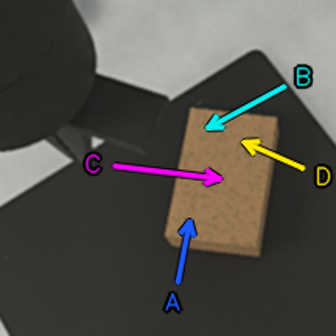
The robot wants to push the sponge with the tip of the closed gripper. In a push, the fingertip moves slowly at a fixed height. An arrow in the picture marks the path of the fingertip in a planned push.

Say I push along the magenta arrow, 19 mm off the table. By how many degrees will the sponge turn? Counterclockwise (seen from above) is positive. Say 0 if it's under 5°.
0
